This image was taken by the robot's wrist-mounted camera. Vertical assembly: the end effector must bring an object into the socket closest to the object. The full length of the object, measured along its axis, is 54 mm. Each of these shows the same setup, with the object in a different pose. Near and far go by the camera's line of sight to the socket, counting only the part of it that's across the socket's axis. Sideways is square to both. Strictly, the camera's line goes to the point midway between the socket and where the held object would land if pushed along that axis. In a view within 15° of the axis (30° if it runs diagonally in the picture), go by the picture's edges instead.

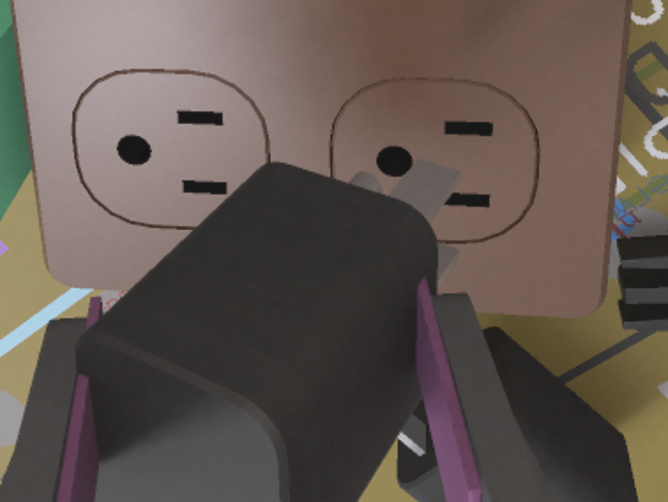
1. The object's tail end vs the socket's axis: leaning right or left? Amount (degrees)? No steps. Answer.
24° left
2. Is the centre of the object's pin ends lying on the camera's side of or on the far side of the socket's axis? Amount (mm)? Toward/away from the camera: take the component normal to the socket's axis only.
3 mm to the camera's side
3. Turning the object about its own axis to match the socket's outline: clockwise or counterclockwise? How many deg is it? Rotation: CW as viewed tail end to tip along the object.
0°
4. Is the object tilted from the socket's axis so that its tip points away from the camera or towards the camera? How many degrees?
0°
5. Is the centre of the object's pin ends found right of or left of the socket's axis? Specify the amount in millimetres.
4 mm left
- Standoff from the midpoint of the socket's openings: 13 mm

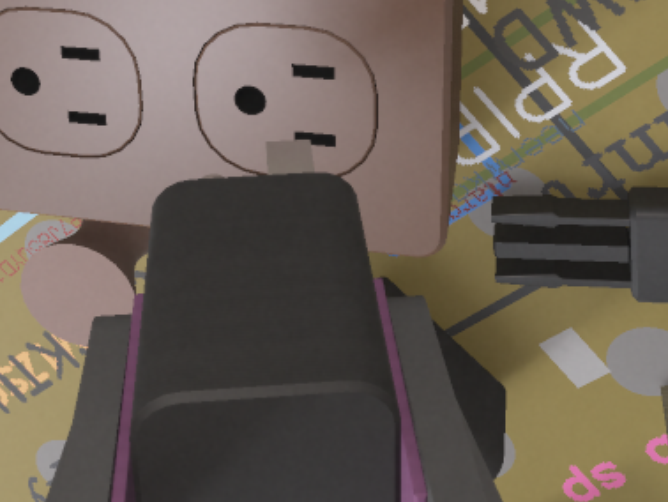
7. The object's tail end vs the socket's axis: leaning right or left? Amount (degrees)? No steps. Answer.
15° right
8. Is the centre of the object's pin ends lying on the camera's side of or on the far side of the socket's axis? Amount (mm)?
2 mm to the camera's side
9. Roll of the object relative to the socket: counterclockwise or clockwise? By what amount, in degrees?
0°
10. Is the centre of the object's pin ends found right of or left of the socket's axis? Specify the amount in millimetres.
1 mm right
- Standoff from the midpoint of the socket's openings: 26 mm

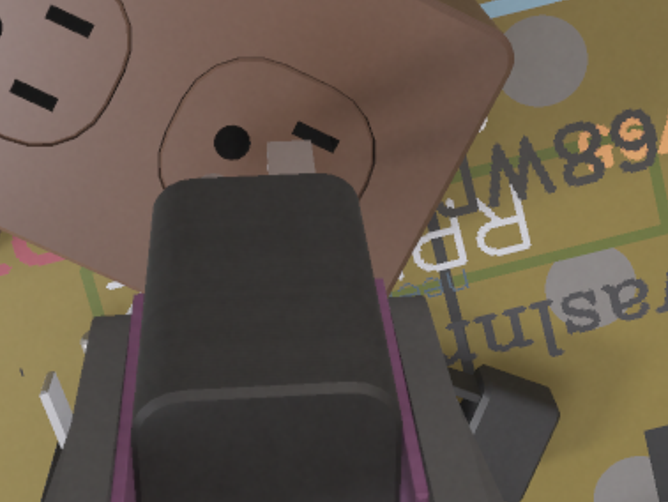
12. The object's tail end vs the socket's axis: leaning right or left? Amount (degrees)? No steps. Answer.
2° right
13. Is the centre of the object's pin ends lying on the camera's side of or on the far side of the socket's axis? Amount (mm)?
0 mm
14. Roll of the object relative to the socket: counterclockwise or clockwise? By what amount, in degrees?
28° counterclockwise
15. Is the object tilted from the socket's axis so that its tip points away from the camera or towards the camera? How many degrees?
11° towards
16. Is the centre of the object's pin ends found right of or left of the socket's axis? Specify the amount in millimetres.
2 mm left
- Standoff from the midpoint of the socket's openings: 9 mm

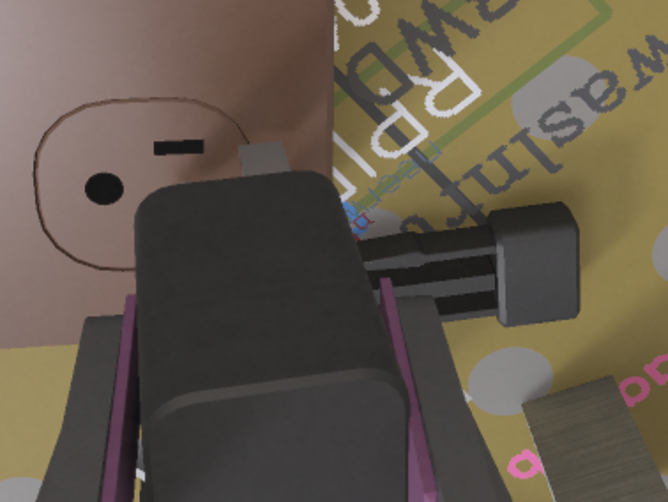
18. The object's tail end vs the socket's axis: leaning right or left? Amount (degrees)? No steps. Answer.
5° right
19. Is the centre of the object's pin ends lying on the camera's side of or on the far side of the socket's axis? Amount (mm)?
1 mm to the camera's side
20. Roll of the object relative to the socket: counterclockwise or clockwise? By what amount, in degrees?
1° counterclockwise
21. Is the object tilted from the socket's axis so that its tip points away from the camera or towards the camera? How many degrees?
1° away
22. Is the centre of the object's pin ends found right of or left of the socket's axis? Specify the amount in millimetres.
12 mm right
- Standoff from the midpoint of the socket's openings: 2 mm
